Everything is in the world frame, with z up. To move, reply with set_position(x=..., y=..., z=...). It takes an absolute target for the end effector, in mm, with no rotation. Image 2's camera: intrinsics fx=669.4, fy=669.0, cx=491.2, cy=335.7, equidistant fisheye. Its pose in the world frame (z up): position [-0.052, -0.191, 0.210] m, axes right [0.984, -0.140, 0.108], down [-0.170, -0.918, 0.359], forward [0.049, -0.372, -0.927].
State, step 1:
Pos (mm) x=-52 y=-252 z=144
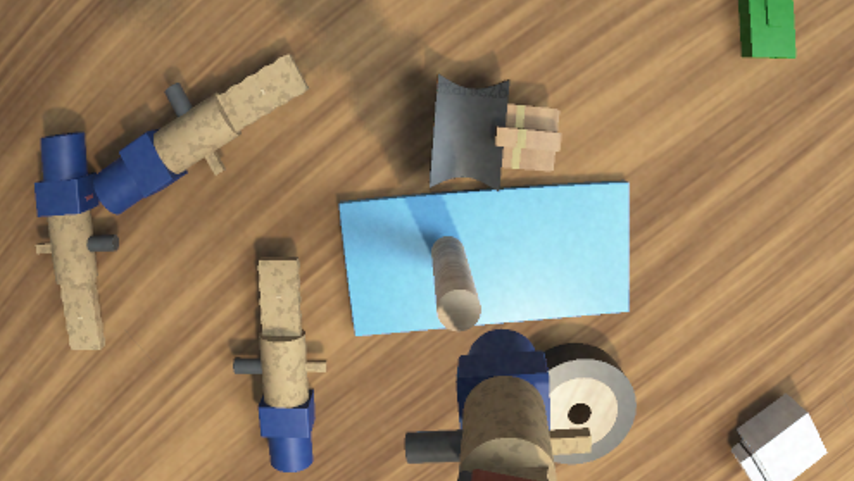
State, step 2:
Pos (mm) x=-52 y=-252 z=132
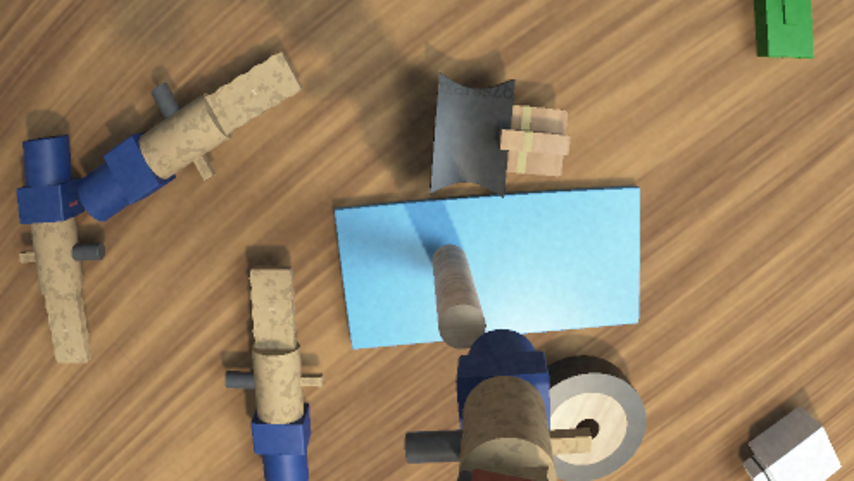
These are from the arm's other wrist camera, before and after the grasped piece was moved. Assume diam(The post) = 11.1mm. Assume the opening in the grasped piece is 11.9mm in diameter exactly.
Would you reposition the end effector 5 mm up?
set_position(x=-52, y=-252, z=137)
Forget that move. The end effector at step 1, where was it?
x=-52 y=-252 z=144
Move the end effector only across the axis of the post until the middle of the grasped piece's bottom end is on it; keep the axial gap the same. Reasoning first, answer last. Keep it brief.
Now at x=-52 y=-252 z=132
Move by x=-8 y=9 z=0
x: -52 - 8 = -60
y: -252 + 9 = -243
z: 132 + 0 = 132
Final answer: set_position(x=-60, y=-243, z=132)
